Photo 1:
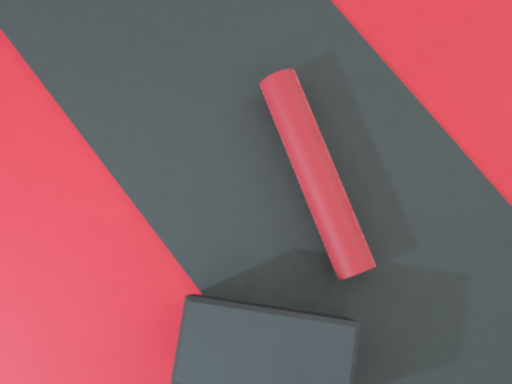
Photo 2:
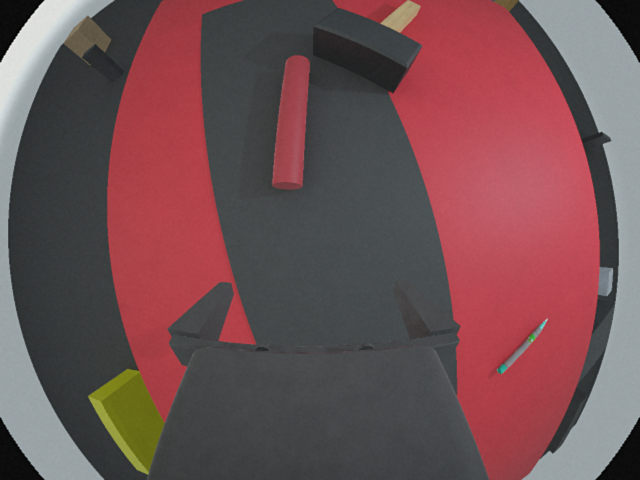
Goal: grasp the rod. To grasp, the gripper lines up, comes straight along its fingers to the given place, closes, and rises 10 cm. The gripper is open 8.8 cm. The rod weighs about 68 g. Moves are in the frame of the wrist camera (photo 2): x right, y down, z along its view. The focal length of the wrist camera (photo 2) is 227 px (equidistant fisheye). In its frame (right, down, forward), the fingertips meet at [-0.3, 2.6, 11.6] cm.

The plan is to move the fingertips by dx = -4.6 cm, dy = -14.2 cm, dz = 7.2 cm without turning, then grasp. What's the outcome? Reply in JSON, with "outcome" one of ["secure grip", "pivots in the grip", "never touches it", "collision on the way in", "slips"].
{"outcome": "secure grip"}

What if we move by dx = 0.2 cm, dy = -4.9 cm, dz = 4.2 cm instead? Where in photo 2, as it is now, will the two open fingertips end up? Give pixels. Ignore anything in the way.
[256, 207] and [378, 207]

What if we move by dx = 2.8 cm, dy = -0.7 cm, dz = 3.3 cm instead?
[290, 269] and [416, 266]

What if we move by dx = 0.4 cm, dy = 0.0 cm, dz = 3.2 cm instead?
[255, 278] and [384, 277]

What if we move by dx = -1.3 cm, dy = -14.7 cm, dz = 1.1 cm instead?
[236, 73] and [358, 69]

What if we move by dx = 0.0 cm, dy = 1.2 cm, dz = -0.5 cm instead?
[230, 312] and [396, 311]

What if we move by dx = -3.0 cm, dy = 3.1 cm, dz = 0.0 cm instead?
[193, 334] and [339, 342]

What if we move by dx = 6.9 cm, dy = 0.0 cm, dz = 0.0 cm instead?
[362, 290] and [489, 279]

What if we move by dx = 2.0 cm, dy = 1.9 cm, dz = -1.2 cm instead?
[264, 331] and [434, 323]
